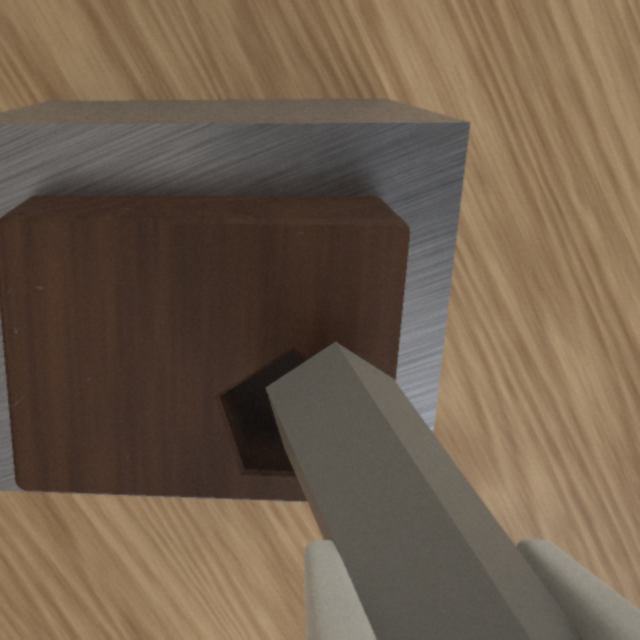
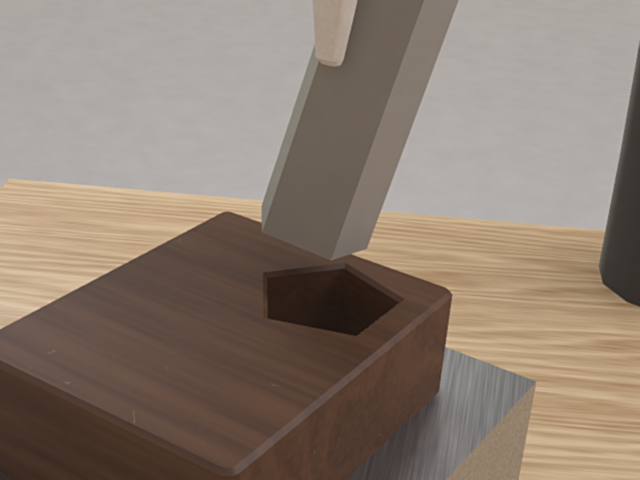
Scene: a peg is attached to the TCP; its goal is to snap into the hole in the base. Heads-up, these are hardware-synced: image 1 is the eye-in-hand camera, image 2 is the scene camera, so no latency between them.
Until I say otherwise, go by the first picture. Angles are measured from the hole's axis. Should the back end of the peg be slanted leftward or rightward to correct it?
It should be slanted leftward.
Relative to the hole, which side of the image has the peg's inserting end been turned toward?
Left
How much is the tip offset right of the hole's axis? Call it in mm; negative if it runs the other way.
9.0
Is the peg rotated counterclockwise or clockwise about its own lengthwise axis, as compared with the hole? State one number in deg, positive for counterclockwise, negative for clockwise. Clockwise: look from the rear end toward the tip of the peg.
-1
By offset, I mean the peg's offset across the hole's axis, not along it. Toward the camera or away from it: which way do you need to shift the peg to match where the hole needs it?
Away
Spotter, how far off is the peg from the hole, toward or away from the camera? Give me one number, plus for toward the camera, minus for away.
+8.4 mm
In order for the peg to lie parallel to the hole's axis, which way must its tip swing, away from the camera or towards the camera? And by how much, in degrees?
12 deg away
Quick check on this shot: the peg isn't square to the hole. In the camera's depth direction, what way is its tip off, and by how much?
Toward the camera, 12°
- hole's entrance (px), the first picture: [289, 420]
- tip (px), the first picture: [327, 400]
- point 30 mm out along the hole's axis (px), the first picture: [300, 491]
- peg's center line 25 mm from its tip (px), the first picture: [371, 478]
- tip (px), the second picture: [309, 232]
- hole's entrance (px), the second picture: [326, 296]
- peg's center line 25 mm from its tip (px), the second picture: [343, 134]
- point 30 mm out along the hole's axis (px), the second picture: [336, 176]
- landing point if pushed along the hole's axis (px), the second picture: [306, 272]
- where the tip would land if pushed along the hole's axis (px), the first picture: [322, 380]
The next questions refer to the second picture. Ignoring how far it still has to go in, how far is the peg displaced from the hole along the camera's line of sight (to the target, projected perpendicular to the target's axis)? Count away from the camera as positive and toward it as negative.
+11.1 mm
